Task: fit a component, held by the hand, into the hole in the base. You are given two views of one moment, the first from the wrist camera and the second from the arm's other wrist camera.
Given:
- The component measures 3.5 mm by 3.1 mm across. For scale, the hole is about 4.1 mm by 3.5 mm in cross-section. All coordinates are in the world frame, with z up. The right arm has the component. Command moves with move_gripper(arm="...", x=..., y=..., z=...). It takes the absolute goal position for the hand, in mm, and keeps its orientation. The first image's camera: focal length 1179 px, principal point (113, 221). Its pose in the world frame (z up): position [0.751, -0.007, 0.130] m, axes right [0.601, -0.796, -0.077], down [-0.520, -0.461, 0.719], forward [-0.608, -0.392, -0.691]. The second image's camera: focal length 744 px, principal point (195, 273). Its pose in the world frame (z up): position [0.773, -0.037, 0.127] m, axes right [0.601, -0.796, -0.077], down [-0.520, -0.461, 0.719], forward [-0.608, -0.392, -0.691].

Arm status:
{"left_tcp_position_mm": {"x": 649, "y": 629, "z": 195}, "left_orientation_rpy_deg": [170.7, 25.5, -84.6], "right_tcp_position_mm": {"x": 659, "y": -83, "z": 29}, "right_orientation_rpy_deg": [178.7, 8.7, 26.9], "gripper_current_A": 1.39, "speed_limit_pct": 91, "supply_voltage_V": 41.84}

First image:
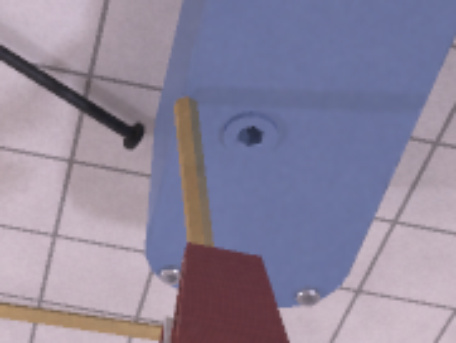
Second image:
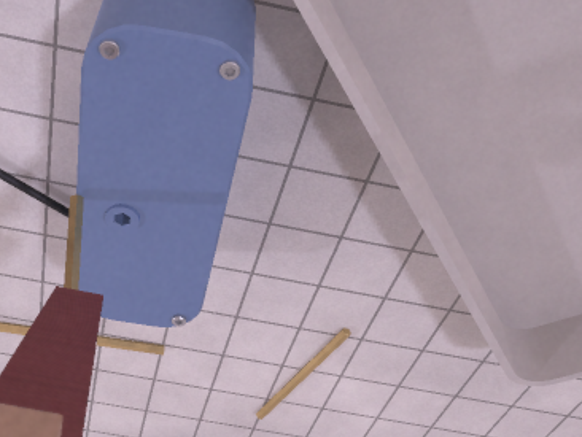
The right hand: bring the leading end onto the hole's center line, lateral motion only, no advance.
move_gripper(arm="right", x=660, y=-95, z=29)
